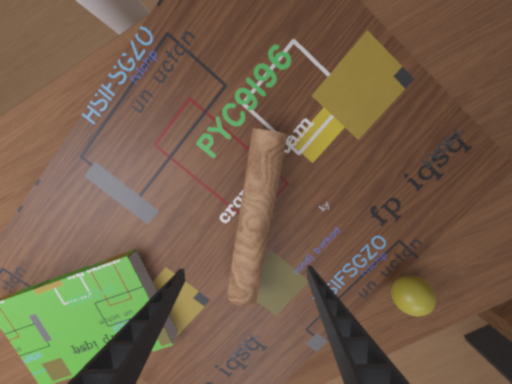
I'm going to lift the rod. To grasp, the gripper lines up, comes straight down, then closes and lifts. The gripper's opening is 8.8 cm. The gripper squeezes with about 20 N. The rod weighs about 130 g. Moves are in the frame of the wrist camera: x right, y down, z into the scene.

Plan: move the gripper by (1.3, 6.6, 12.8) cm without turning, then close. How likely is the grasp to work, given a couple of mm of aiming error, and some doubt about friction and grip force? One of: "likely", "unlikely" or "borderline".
likely

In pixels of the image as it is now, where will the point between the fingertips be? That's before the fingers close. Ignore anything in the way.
(260, 291)

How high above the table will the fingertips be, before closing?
1.0 cm
